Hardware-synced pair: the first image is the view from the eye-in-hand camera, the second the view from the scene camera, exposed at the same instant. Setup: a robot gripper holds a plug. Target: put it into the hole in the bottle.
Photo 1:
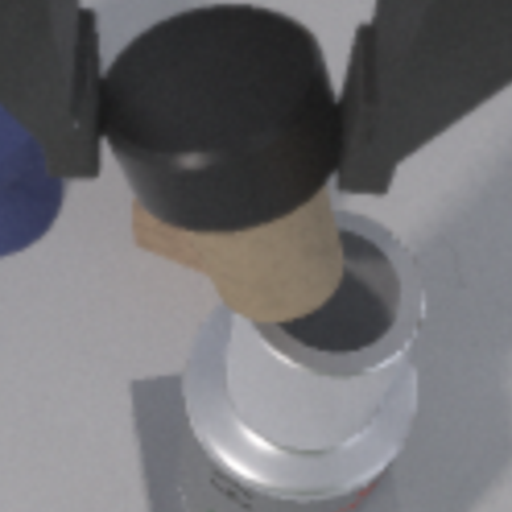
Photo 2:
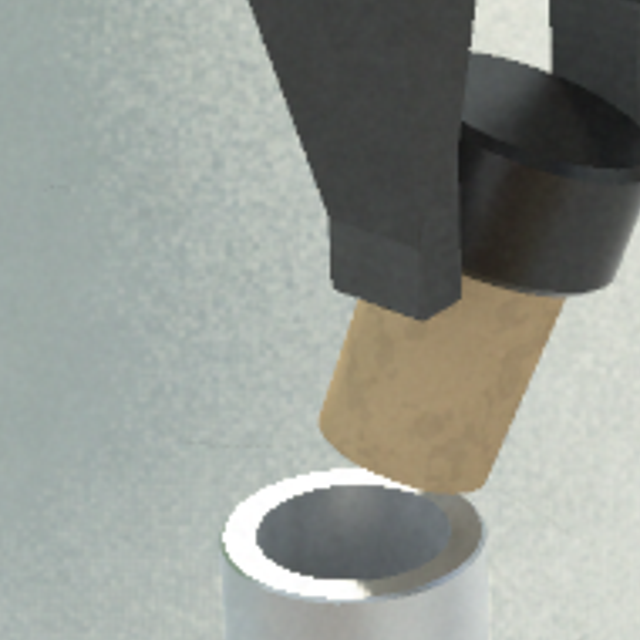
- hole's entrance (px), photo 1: [333, 289]
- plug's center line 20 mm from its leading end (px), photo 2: [475, 260]
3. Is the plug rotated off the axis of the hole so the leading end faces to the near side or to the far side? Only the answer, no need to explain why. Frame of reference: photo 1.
near side
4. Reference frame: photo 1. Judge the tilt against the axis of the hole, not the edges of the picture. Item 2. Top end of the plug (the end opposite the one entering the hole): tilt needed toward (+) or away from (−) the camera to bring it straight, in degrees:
9°
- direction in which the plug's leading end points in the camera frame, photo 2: [-0.35, 0.86, 0.37]
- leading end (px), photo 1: [278, 269]
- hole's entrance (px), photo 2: [353, 532]
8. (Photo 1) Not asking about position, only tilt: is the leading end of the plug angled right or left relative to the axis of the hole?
right
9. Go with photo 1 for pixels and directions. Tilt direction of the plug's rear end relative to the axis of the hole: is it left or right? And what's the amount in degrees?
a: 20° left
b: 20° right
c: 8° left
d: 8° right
a
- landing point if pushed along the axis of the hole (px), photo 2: [404, 499]
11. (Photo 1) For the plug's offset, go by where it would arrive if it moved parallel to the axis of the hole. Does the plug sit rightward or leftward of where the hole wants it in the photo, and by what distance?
Leftward, 7.4 mm
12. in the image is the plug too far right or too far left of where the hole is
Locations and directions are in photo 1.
too far left
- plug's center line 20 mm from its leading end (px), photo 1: [241, 168]
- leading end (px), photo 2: [403, 448]
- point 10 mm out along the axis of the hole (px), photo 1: [343, 258]
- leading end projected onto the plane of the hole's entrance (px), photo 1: [275, 285]
